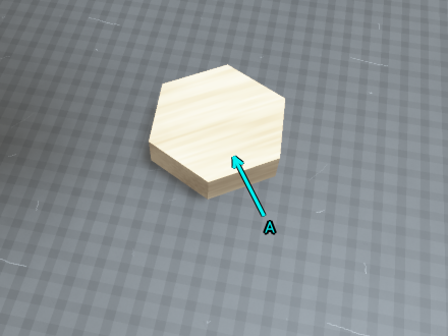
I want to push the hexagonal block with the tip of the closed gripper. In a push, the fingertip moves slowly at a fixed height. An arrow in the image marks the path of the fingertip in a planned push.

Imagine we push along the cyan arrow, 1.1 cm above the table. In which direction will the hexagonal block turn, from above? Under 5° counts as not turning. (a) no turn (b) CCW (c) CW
a
